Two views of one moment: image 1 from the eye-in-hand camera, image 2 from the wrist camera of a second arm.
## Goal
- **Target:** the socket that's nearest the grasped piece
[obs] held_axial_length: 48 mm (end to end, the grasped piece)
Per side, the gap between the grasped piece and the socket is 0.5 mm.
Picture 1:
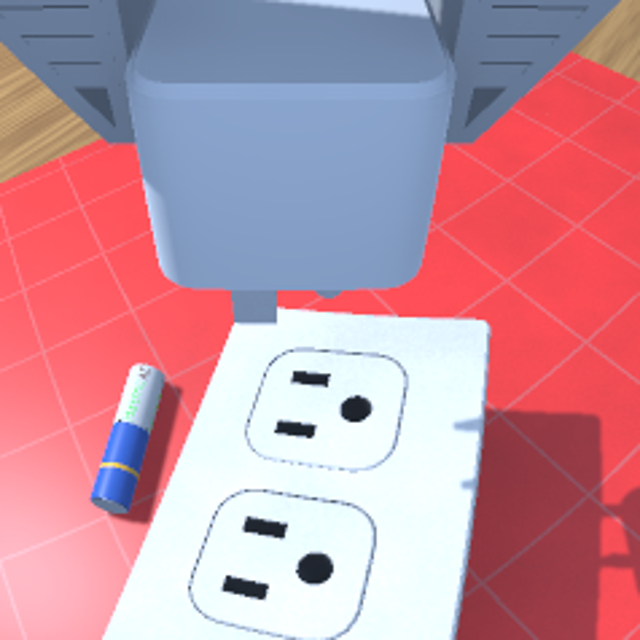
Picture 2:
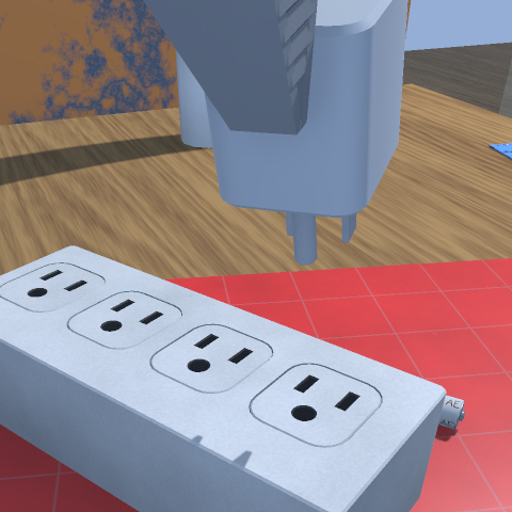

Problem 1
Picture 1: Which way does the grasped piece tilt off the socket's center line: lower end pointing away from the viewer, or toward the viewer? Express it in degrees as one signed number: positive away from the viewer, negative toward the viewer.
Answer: 4.9
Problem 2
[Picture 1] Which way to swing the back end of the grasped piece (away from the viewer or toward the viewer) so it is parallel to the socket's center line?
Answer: away
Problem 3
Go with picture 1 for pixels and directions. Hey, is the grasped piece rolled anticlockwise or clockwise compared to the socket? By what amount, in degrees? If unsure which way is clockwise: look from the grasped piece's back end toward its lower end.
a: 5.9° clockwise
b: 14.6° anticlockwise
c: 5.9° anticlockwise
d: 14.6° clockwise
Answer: b
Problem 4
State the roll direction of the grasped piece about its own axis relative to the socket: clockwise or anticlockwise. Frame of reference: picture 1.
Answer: anticlockwise
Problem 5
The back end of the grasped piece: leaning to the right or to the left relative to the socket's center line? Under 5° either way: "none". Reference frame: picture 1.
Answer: right
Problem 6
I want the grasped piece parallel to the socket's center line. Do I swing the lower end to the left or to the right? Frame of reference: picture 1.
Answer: right
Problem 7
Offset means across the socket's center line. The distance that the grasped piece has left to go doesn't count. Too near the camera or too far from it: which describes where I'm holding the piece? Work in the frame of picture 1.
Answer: Too near the camera.
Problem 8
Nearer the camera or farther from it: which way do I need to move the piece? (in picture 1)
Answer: Farther from it.
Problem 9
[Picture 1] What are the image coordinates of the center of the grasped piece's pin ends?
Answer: (290, 288)
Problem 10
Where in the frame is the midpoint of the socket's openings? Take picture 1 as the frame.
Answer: (327, 406)
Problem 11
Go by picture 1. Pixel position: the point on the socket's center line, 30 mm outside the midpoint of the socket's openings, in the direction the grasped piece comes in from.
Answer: (302, 319)
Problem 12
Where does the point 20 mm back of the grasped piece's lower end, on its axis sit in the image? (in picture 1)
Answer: (290, 197)
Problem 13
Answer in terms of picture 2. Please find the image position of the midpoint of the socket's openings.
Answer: (316, 401)
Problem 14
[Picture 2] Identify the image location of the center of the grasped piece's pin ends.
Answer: (314, 245)
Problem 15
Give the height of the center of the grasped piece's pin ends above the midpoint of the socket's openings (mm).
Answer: 42.6
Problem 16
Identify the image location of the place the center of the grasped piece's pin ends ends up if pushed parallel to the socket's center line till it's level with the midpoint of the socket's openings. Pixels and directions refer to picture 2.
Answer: (303, 398)
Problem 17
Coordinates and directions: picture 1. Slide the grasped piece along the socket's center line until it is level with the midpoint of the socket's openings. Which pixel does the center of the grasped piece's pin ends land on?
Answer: (328, 420)
